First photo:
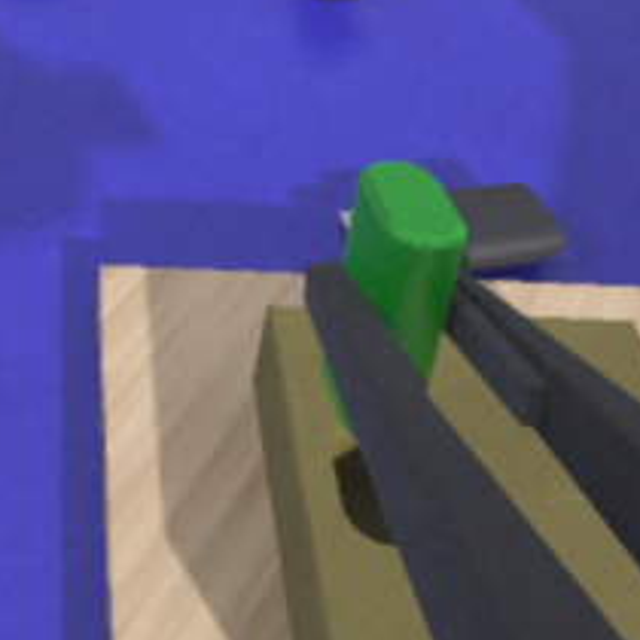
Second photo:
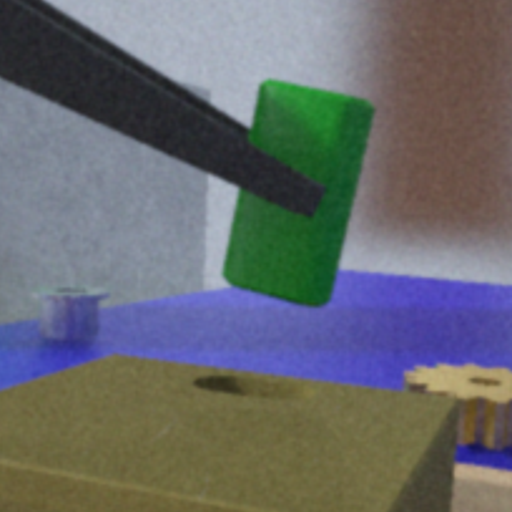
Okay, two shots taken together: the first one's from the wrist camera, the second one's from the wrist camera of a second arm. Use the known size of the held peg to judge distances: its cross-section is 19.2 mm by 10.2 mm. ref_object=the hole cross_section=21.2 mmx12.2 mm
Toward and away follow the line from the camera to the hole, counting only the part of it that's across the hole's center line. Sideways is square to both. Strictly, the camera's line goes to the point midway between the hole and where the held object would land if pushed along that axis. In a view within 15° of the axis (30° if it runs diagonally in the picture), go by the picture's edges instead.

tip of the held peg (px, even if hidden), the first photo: [366, 402]
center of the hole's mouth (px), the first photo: [378, 478]
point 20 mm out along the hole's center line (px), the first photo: [407, 390]
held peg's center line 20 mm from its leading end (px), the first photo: [393, 284]
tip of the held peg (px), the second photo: [274, 293]
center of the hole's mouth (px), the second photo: [253, 387]
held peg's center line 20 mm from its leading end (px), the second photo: [300, 174]
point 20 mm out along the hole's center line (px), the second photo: [259, 266]
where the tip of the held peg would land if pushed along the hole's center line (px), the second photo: [270, 382]
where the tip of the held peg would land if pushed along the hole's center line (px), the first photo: [346, 469]
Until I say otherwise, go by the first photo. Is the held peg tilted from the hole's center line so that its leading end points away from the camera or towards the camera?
towards
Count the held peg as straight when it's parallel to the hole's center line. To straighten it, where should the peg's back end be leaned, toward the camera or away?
It should be leaned toward the camera.
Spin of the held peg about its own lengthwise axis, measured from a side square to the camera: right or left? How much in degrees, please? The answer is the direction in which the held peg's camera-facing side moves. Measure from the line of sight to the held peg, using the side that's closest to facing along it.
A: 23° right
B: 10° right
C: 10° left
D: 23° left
A
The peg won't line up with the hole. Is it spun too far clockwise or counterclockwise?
It's spun 3° too far counterclockwise.
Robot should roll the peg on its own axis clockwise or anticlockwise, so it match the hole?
clockwise
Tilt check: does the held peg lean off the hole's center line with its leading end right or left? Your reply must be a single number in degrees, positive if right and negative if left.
3
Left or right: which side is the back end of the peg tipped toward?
Left
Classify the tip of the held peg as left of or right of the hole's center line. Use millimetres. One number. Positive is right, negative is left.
-4.5
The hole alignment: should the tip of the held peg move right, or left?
right
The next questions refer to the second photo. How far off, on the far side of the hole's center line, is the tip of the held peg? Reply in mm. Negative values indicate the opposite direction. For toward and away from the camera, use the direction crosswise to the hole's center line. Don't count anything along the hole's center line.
3.5
